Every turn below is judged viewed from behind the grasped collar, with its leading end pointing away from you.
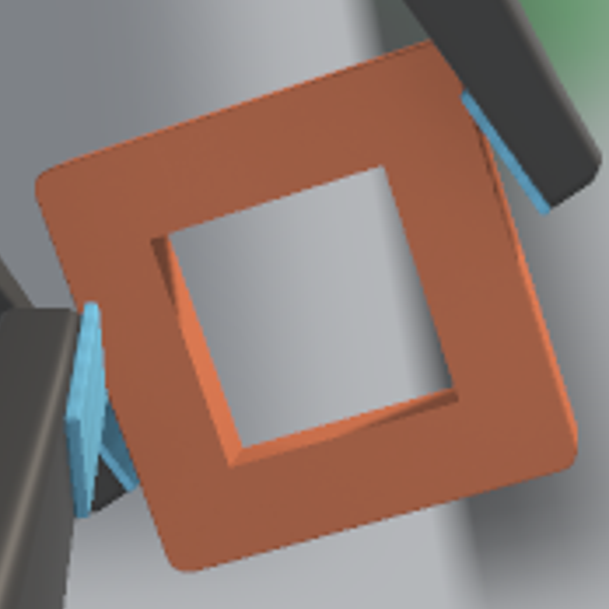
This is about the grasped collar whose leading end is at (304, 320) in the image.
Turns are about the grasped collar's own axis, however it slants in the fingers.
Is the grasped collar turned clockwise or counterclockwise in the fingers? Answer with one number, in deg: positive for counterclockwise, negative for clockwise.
17
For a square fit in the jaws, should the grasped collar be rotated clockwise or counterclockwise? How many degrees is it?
17 degrees clockwise
